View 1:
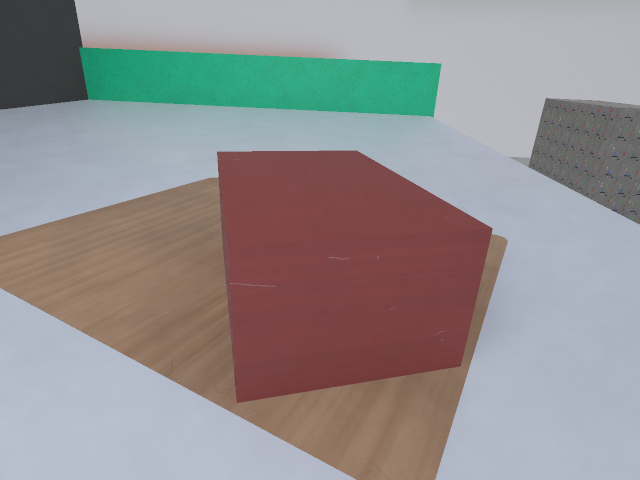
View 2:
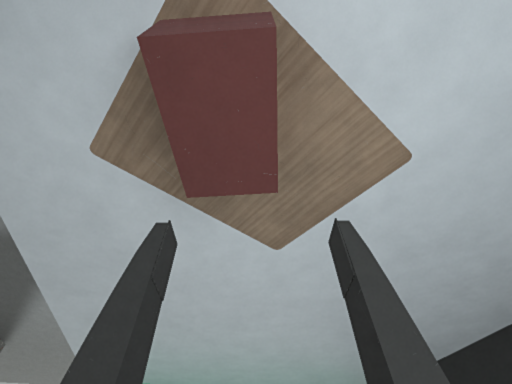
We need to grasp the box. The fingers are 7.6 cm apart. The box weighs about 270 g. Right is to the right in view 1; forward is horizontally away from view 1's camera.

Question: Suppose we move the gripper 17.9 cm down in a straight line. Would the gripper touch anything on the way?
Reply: Yes
